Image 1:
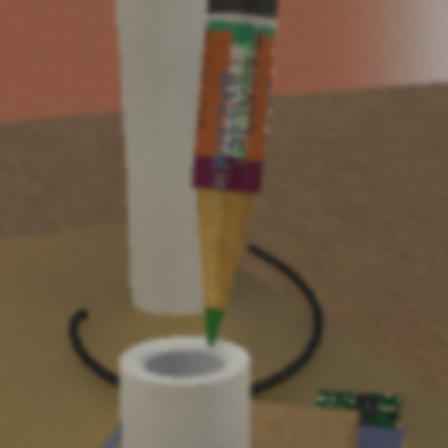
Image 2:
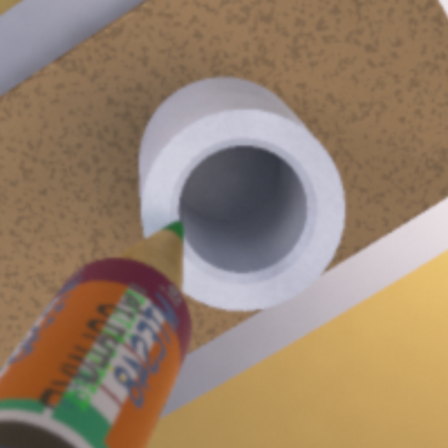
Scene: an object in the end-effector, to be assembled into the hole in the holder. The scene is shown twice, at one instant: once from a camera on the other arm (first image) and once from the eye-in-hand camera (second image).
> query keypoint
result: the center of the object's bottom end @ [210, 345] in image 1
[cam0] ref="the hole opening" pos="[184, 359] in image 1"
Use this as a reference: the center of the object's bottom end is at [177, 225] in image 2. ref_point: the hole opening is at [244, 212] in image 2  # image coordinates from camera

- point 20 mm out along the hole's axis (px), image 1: [183, 284]
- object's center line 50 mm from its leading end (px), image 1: [229, 154]
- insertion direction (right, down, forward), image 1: [0.05, 0.96, 0.28]
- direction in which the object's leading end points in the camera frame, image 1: [-0.09, 0.99, 0.09]
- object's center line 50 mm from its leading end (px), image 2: [105, 354]
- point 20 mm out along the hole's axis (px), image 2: [257, 245]
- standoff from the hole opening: 0.4 mm
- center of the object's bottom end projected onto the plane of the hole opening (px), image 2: [177, 225]
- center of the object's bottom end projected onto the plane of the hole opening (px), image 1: [210, 347]

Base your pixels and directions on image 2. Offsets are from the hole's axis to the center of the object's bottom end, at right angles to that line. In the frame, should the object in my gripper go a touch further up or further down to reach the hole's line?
up

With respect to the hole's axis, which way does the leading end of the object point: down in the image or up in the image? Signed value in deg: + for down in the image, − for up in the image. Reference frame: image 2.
-5

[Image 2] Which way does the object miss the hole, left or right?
left

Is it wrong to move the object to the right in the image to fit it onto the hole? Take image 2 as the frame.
No

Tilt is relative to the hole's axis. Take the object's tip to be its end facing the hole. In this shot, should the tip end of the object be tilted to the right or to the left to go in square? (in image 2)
It should be tilted to the left.

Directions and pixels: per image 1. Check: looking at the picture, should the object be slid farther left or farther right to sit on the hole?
Farther left
